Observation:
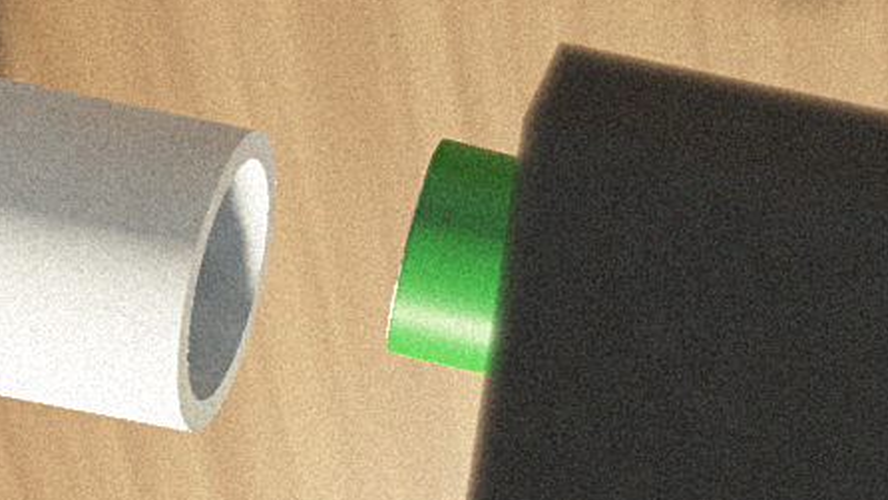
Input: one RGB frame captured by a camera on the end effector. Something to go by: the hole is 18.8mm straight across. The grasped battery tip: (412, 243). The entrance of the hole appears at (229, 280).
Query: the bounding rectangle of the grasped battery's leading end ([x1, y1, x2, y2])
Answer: [384, 136, 440, 350]
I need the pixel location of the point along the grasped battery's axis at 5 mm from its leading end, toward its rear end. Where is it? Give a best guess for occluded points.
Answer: (472, 258)
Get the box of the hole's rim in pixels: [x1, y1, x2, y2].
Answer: [187, 160, 267, 400]
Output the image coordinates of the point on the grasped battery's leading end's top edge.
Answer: (440, 137)
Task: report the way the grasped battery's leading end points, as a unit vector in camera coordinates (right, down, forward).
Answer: [-0.96, -0.24, -0.16]
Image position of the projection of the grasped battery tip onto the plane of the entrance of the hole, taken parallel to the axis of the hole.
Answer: (276, 216)
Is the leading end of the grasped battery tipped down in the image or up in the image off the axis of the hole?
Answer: up
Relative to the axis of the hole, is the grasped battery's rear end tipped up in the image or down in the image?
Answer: down
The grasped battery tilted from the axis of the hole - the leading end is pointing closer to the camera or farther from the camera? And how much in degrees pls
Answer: closer, 5 degrees
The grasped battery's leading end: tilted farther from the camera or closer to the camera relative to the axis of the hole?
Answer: closer
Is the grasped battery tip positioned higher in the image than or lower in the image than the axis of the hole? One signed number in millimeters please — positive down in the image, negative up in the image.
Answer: -5.7
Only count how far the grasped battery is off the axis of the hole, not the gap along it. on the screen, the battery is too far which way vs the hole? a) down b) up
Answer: b
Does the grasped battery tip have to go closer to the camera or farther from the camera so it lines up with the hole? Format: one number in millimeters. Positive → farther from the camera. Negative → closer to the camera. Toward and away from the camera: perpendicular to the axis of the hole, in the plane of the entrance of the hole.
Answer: -10.8
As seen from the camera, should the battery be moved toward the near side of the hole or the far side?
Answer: near
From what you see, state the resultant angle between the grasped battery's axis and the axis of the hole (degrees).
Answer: 5 degrees
